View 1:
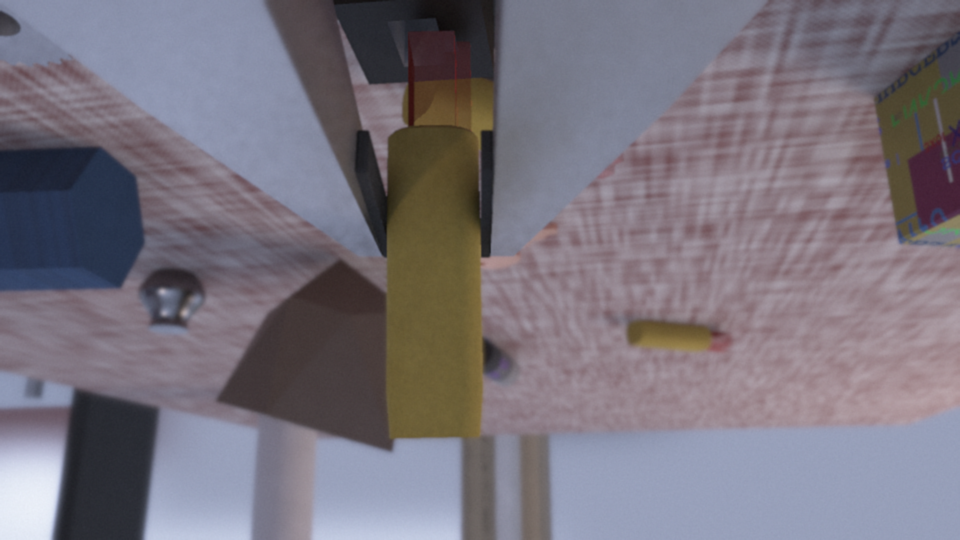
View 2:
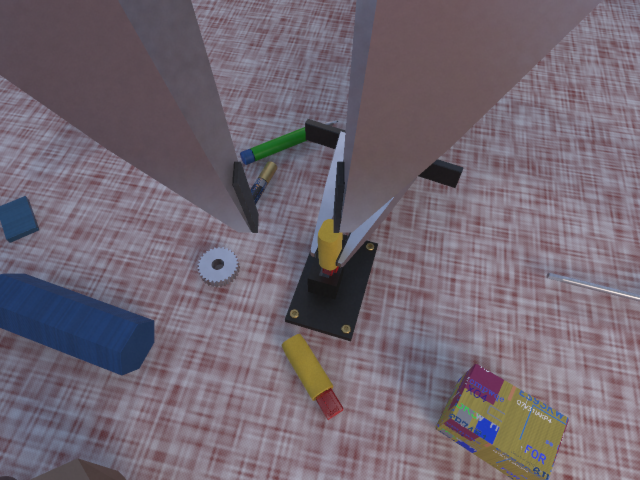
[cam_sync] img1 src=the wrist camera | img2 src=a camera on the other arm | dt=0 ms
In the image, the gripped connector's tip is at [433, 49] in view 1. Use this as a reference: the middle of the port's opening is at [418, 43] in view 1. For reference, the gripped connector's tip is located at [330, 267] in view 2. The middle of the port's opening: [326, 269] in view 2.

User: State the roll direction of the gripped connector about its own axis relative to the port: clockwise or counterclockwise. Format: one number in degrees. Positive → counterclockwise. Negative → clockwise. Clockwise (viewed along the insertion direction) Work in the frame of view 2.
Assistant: -7

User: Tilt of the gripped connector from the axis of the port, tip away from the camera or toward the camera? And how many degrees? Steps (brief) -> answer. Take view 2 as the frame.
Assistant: If it were straight, the gripped connector would be seen about 29° from end-on
It's seen about 22° from end-on
Its back end leans 29 - 22 = 7° toward the camera, so its tip points away from the camera
Final answer: Away, 7 degrees

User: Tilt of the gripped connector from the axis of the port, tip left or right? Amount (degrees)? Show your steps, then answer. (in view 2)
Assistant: Tip at [330, 267]
50 mm back along its center line: [330, 235]
If it were straight, that would be at [332, 228]
The difference has a component of 2.1 px left
At about 1.66 px/mm, that's 2.1 / 1.66 = 1.3 mm
Its back end leans asin(1.3 / 50) = 1° that way, so its tip points right
Final answer: Right, 1 degree

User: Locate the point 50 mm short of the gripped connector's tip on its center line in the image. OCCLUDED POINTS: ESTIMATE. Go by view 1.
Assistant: [435, 386]

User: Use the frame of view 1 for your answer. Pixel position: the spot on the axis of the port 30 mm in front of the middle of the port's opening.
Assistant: [414, 228]

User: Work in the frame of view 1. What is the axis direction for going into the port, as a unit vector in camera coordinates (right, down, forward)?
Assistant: [0.00, -0.95, 0.30]

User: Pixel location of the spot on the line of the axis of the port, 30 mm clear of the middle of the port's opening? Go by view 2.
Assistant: [327, 247]

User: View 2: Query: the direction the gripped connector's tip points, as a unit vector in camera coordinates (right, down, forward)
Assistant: [0.02, 0.44, 0.90]

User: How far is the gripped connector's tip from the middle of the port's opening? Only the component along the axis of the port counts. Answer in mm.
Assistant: 1.9 mm

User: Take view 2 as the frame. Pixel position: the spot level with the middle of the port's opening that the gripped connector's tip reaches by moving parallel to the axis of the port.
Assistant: [330, 268]

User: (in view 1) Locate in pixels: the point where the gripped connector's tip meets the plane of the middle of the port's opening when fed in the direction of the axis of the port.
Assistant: [433, 38]

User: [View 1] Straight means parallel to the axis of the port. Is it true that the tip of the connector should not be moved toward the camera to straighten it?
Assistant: Yes
